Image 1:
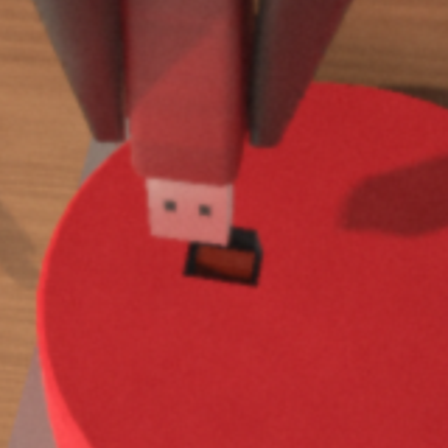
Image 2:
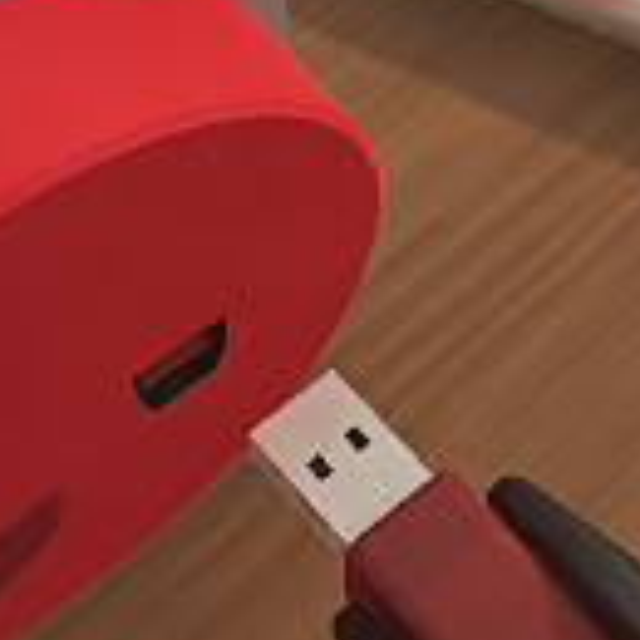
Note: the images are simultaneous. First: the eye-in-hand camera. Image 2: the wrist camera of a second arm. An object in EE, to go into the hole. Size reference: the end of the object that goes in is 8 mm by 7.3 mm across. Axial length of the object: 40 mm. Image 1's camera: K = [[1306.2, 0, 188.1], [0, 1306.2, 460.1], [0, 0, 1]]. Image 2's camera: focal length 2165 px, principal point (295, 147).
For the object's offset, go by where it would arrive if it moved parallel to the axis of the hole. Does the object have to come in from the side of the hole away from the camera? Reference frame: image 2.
No
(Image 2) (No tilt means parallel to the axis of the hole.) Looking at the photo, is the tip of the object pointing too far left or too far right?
It's pointing too far left.
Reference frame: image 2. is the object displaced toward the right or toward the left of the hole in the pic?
toward the right
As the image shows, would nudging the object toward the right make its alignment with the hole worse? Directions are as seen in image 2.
Yes
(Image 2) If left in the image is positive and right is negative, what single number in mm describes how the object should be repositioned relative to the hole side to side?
+3.8 mm
